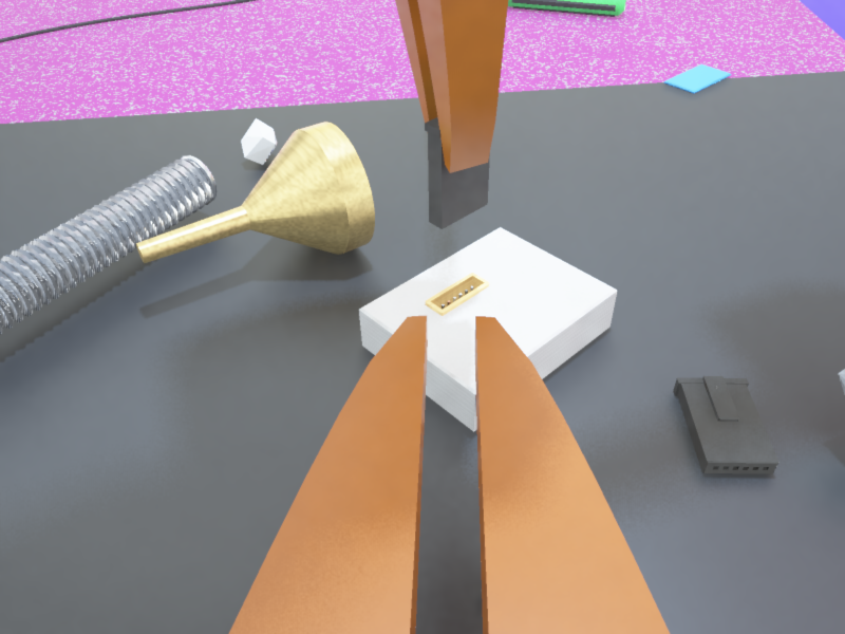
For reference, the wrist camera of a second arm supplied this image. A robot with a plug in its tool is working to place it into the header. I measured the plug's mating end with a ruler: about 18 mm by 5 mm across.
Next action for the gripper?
It's lined up and straight, so slide it straight in.

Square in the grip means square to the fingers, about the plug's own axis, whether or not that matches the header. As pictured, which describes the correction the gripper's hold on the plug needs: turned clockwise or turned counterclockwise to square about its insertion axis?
It needs to be turned clockwise.

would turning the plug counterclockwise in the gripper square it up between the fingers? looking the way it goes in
no
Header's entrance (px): (457, 291)
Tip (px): (458, 214)
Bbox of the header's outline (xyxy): [429, 275, 484, 309]
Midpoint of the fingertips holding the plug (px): (457, 153)
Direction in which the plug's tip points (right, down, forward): [0.02, 0.76, 0.65]
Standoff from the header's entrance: 27.8 mm
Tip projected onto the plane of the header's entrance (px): (457, 292)
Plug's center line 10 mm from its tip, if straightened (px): (459, 182)
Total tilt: 0.1°
